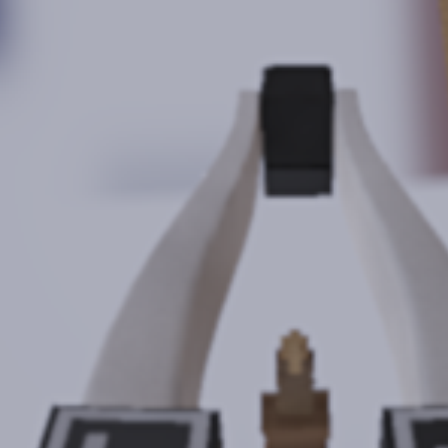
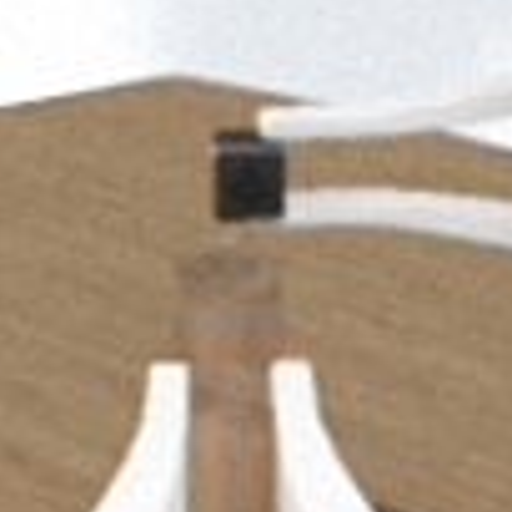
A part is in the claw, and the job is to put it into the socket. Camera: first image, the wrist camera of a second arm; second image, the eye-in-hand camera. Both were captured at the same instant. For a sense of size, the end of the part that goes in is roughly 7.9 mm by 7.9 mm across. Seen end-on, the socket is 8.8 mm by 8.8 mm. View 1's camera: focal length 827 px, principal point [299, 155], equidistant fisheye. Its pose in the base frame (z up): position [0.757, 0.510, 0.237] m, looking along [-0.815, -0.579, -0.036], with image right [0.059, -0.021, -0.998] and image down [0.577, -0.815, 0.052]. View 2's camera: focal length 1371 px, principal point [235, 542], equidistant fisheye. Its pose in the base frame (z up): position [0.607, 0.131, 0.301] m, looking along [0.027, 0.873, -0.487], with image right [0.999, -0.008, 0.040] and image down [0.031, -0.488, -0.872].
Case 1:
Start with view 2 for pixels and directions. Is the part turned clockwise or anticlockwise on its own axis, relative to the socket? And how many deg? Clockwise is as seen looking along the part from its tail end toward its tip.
Can't tell exactly from this view: probably between 12° clockwise and 19° anticlockwise. A closer look or another angle would help.
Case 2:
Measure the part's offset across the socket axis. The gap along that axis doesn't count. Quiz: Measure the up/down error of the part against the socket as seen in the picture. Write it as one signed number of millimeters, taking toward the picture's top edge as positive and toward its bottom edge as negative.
+1.4 mm
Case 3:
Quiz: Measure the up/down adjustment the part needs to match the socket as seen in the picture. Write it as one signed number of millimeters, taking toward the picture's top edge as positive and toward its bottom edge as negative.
-1.4 mm
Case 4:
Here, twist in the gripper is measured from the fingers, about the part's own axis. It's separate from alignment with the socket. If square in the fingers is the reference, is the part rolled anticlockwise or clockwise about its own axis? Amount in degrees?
Unclear from this view: somewhere between 23° clockwise and 8° anticlockwise. A closer look or another angle would help.
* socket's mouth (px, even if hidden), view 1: [298, 176]
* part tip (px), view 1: [294, 338]
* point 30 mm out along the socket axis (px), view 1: [299, 277]
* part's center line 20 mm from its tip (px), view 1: [295, 386]
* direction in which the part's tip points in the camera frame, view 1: [0.00, -0.82, -0.58]
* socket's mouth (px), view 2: [249, 186]
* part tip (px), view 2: [228, 260]
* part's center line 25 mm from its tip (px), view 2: [229, 309]
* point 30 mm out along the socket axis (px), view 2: [252, 226]
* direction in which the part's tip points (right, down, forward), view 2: [-0.01, -0.47, 0.88]
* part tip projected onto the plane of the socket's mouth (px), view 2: [227, 180]
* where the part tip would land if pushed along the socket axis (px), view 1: [291, 164]
